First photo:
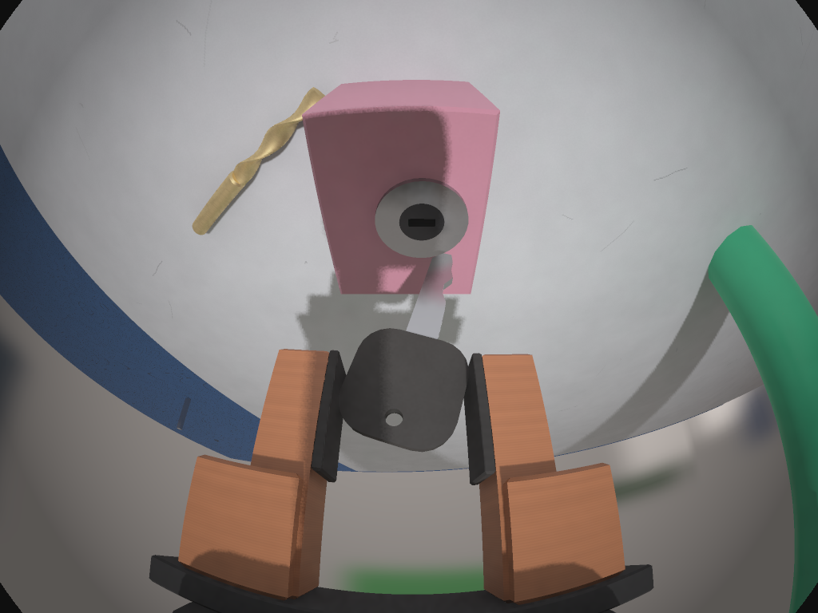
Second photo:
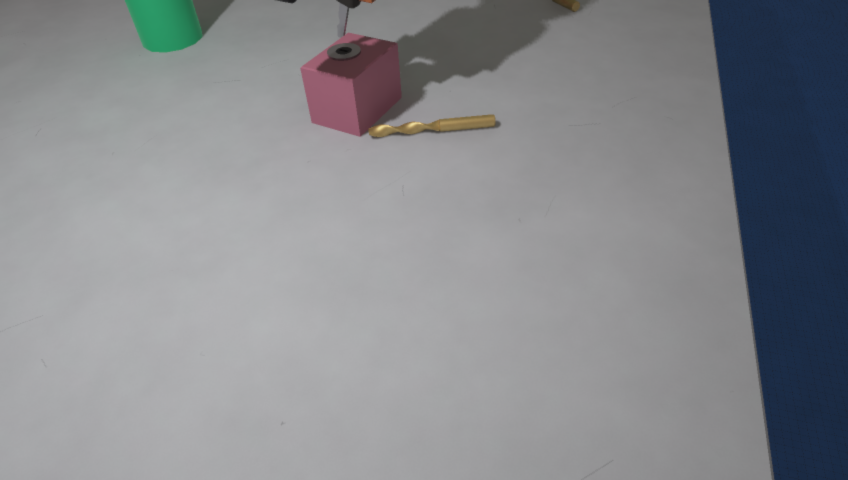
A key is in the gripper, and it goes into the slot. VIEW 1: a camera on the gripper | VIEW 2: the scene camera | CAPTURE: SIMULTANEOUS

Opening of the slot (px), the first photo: (421, 222)
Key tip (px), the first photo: (447, 257)
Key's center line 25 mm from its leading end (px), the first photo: (426, 322)
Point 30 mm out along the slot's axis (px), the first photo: (424, 293)
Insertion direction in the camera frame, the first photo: [0.01, -0.77, 0.64]
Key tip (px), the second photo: (339, 36)
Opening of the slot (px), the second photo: (343, 50)
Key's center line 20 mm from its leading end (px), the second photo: (343, 15)
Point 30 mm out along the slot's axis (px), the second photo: (338, 16)
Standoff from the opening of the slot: 8 mm
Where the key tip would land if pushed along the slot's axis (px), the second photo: (341, 45)
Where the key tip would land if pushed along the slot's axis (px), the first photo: (445, 241)
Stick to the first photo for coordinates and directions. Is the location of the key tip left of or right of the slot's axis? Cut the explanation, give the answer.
Right
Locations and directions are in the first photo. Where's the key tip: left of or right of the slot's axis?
Right
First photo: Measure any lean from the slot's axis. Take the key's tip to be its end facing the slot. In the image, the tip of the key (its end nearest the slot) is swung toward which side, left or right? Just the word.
right
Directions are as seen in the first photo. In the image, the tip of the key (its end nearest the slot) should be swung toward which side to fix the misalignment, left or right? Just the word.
left
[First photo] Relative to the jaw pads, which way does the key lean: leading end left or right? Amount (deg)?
16.2° right
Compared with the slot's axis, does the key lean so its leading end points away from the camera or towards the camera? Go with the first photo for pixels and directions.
Towards
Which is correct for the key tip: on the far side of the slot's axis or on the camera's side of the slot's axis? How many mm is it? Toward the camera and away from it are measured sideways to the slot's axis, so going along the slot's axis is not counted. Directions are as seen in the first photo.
8 mm to the far side
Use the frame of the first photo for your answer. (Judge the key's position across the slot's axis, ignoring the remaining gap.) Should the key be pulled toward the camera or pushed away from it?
pulled
